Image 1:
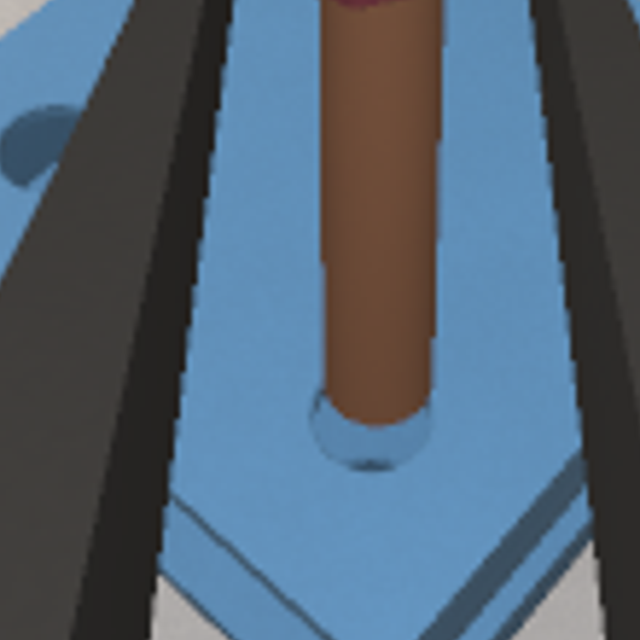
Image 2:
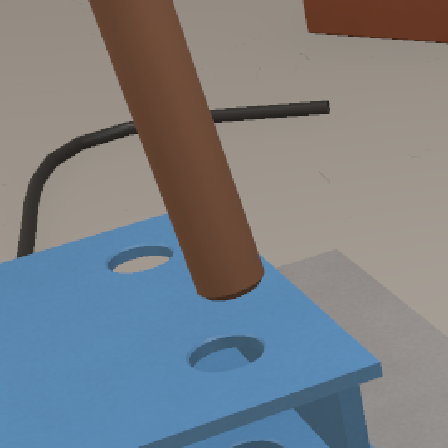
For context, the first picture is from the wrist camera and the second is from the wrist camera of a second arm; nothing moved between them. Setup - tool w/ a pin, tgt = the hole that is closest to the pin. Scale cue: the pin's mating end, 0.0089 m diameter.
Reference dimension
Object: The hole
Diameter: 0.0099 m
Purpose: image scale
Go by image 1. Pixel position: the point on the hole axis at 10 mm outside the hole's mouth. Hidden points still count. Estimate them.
[372, 347]

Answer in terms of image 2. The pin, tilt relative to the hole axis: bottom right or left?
Right

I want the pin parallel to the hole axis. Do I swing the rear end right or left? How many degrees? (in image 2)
7° right

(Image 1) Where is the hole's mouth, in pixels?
[372, 413]

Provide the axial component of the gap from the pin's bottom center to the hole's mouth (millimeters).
8.9

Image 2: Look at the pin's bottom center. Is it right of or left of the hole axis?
Right

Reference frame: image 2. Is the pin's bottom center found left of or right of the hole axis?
Right

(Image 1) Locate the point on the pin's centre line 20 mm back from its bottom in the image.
[379, 210]

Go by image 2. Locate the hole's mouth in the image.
[226, 352]

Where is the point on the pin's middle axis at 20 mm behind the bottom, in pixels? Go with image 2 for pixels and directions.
[178, 134]

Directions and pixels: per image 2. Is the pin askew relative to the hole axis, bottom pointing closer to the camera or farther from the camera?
Closer

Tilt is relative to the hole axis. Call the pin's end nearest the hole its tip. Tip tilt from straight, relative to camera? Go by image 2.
5° toward the camera.

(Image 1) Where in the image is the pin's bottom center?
[378, 387]

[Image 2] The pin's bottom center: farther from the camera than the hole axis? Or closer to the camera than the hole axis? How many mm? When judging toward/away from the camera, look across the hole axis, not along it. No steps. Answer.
1.2 mm closer

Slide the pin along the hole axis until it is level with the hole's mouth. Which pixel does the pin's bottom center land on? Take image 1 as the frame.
[377, 446]

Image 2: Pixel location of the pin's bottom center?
[233, 289]

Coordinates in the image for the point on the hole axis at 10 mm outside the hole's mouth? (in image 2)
[209, 281]

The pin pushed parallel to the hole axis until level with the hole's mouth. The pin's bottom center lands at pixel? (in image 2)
[247, 351]
